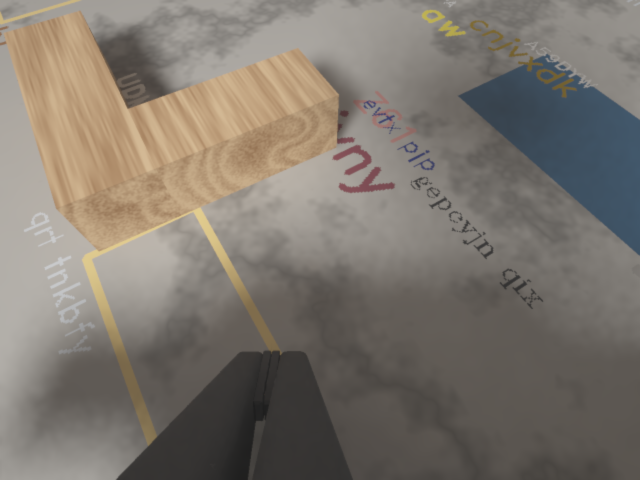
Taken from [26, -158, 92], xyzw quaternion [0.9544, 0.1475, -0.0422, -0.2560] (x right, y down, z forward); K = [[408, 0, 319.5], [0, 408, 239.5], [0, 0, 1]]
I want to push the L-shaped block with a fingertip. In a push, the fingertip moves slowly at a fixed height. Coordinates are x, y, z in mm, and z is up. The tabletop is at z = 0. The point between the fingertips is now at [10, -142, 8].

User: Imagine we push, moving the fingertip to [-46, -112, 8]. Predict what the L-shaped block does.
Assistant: It slides, and turns clockwise by about 15° (seen from above).

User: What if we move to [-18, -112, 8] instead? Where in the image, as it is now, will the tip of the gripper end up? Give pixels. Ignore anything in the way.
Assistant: [211, 209]
